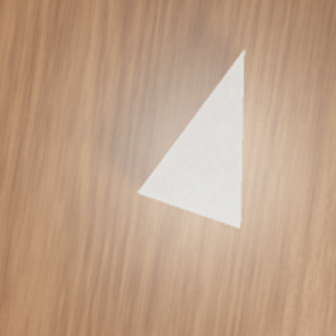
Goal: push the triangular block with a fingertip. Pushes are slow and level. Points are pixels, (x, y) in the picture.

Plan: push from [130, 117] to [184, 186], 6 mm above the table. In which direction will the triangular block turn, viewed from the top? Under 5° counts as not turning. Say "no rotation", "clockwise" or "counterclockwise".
counterclockwise

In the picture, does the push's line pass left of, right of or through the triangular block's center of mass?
Left of it
